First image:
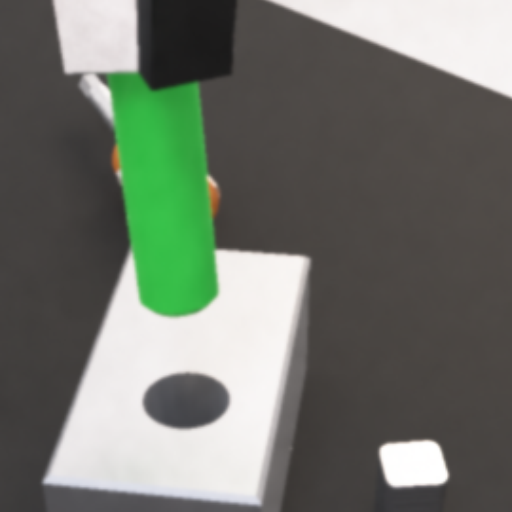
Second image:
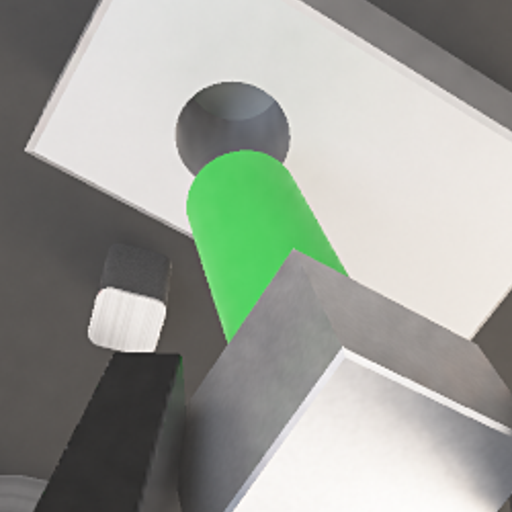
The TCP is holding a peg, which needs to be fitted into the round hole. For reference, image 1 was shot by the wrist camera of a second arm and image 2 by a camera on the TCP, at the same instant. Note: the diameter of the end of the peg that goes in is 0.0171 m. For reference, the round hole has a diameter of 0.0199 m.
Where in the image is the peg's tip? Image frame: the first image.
[180, 302]

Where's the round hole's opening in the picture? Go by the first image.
[186, 400]

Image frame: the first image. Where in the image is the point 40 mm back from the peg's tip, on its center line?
[157, 119]

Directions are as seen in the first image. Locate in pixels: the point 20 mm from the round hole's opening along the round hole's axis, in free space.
[183, 328]

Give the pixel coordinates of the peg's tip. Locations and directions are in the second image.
[240, 199]

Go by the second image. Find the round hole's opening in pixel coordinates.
[232, 137]

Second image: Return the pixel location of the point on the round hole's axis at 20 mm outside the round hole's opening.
[231, 183]

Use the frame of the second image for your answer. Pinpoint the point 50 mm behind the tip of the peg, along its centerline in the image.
[316, 371]

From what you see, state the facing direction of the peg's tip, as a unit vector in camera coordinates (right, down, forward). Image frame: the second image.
[-0.23, -0.49, 0.84]

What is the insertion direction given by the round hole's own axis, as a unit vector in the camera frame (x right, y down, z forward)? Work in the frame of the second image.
[-0.06, -0.51, 0.86]

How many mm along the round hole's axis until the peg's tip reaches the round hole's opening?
25.9 mm

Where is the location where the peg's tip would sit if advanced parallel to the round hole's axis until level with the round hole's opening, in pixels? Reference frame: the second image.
[241, 138]

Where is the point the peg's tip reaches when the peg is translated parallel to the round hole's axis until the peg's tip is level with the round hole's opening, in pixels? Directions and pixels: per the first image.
[184, 396]

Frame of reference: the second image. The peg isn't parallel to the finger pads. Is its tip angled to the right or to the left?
left

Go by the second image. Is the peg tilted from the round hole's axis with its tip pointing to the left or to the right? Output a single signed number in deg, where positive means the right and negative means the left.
-10

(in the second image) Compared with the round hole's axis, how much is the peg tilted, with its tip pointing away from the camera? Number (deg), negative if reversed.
+1
